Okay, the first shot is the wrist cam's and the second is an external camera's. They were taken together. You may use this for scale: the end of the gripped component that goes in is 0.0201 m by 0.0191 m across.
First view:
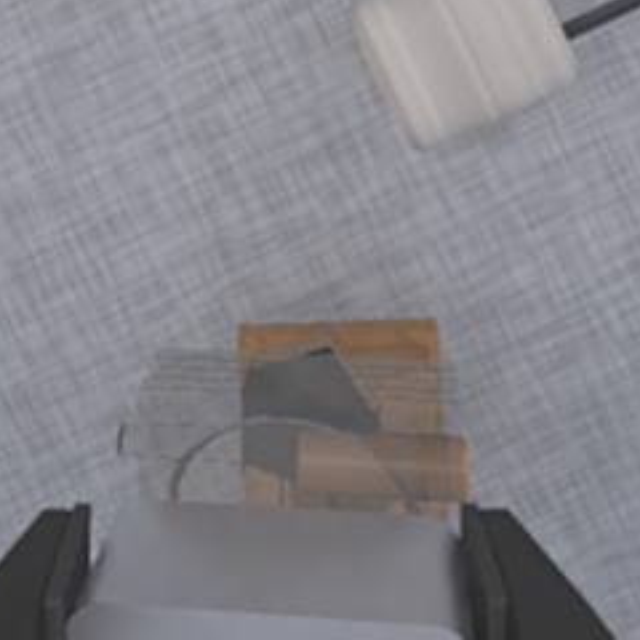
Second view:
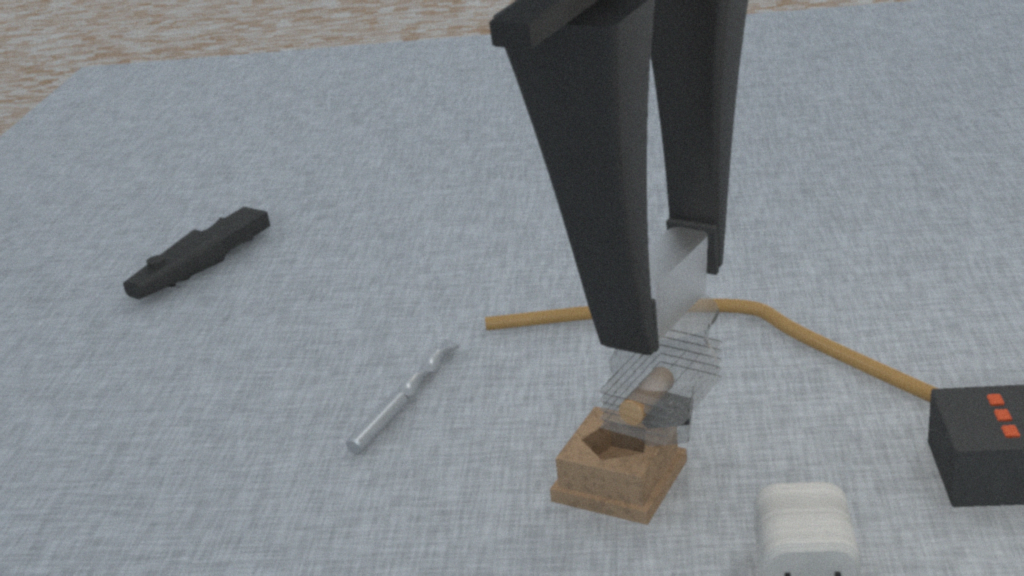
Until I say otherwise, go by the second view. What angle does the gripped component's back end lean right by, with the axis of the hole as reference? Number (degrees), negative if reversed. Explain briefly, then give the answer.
Tip at [662, 430]
50 mm back along its center line: [663, 281]
If it were straight, that would be at [653, 285]
The difference has a component of 10.4 px right
At about 3.55 px/mm, that's 10.4 / 3.55 = 2.9 mm
Its back end leans asin(2.9 / 50) = 3° that way, so its tip points left
Answer: 3
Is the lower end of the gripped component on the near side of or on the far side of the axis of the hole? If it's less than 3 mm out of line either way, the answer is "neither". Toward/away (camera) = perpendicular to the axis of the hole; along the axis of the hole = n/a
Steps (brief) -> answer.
The second view: tip at [662, 430], hole at [616, 439]
The first view: tip at [309, 395], hole at [344, 471]
Let g be the gap along the axis, d the offset away from the second view's camera, and s the offset to the right in the second view
s ≈ 14.0 mm
In the second view it looks 1.8 mm out along the axis: 0.81 g + 0.59 d - 0.01 s = 1.8
In the first view it looks -4.7 mm across the axis (right is positive): -0.91 d - 0.42 s = -4.7
Solving: g = 3.3 mm, d = -1.3 mm
Answer: neither
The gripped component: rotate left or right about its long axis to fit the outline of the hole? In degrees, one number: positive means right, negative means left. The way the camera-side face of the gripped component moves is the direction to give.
3
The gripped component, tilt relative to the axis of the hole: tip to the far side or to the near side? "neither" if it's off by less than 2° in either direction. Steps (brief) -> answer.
If it were straight, the gripped component would be seen about 54° from end-on
It's seen about 57° from end-on
Its back end leans 57 - 54 = 3° to the far side, so its tip points to the near side
Answer: near side
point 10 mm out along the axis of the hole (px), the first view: [347, 511]
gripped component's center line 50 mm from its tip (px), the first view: [275, 622]
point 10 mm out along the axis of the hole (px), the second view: [614, 412]
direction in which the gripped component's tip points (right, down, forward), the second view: [0.05, 0.90, 0.44]
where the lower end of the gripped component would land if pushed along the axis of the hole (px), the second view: [662, 439]
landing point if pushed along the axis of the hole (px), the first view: [309, 384]
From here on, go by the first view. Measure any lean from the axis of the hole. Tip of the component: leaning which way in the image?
Right
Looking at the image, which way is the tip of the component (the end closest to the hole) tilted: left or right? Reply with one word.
right
